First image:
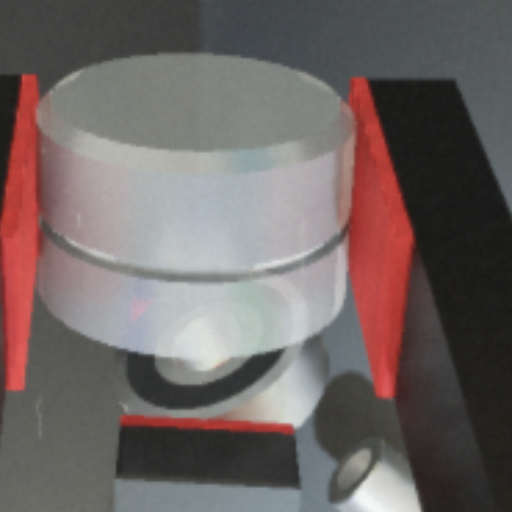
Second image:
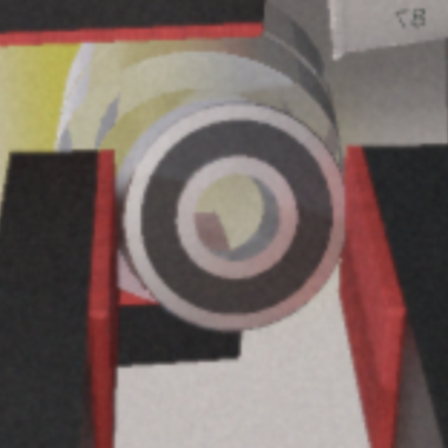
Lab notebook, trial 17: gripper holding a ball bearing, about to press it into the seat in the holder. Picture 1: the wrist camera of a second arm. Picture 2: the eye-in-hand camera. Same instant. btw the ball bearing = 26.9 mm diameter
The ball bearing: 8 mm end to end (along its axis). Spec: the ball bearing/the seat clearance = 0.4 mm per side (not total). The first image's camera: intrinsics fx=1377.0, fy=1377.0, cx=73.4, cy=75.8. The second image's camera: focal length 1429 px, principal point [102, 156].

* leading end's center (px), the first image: [207, 341]
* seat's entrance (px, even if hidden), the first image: [189, 280]
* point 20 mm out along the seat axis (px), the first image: [186, 419]
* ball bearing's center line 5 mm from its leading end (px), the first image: [221, 369]
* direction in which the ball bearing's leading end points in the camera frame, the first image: [-0.41, -0.80, -0.45]
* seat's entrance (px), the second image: [198, 185]
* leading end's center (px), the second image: [221, 208]
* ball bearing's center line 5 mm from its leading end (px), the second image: [231, 214]
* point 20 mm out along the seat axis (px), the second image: [198, 270]
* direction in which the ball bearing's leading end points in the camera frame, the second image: [-0.14, -0.09, 0.99]
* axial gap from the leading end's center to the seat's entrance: 10 mm
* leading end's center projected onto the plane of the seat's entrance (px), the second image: [220, 168]
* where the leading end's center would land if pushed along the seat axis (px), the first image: [210, 270]
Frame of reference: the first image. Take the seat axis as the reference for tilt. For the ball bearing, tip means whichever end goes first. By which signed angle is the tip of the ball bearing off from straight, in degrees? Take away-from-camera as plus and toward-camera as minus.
-13°
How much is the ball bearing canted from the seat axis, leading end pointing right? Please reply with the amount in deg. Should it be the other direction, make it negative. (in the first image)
-23
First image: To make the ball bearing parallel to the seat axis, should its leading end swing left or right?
right
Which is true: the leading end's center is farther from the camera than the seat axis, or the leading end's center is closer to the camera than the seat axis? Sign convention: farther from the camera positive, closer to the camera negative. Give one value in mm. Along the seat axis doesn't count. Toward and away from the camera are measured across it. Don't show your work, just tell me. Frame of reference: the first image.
3
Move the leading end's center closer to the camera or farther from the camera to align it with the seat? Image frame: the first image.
closer
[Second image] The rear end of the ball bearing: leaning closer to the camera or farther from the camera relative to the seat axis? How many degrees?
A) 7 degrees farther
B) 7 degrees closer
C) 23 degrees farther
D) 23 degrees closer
D
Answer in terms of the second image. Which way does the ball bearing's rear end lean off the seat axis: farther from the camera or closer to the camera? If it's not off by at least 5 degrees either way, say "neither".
closer
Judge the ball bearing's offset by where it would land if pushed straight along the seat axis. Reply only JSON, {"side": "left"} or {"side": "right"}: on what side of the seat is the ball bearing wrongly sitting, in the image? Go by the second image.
{"side": "right"}
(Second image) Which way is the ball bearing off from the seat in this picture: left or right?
right
